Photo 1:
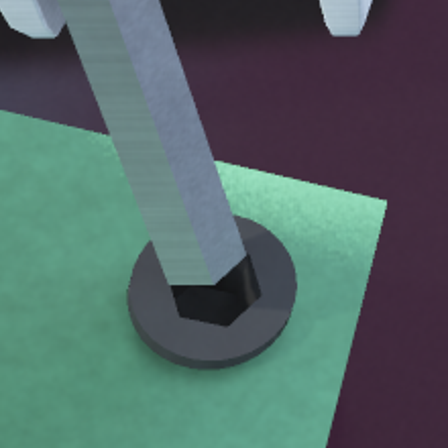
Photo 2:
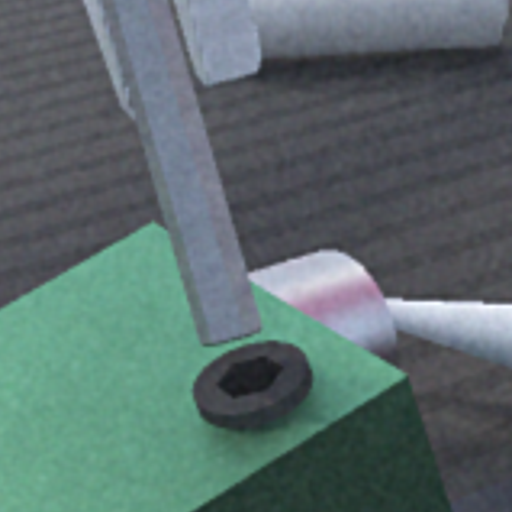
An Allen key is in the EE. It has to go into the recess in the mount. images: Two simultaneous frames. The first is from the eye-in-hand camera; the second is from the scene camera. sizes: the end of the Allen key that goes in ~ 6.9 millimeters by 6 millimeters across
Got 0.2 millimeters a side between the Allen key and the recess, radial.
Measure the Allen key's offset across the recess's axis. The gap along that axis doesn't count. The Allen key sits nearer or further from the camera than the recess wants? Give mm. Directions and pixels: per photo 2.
Further, 1.3 mm.

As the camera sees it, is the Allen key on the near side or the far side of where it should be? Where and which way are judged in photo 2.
the far side

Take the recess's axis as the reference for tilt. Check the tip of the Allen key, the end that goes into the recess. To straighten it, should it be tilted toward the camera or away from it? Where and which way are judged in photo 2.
Away from it

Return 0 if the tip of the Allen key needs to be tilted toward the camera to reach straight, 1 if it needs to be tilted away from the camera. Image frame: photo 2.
1

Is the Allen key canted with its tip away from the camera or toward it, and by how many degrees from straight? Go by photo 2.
Tip toward the camera, 27°
